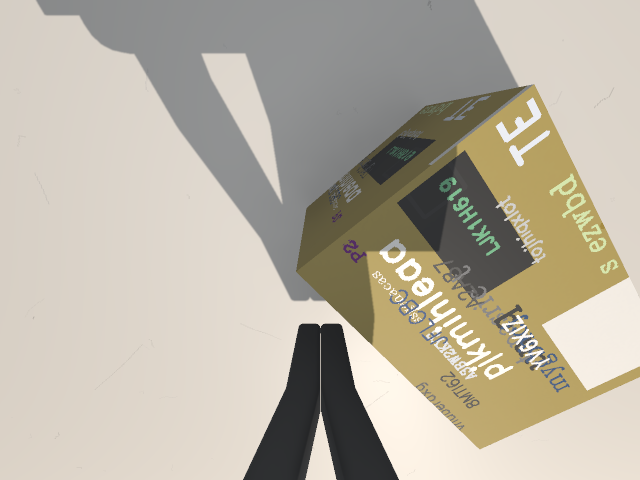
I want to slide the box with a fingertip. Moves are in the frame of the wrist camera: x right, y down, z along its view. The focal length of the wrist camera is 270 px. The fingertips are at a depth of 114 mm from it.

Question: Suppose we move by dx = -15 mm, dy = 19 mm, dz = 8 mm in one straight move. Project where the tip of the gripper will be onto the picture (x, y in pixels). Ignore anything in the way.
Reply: [287, 373]

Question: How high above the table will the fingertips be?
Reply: 15 mm

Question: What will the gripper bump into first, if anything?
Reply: Nothing
